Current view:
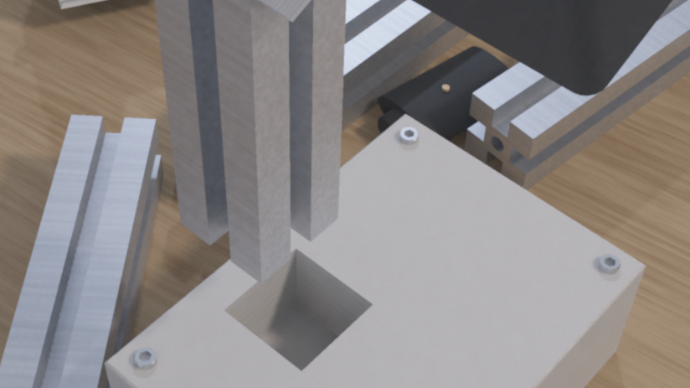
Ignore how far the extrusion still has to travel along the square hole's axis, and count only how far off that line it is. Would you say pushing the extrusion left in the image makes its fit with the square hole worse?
Yes
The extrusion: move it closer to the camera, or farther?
Closer
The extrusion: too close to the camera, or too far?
Too far
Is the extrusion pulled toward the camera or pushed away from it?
pushed
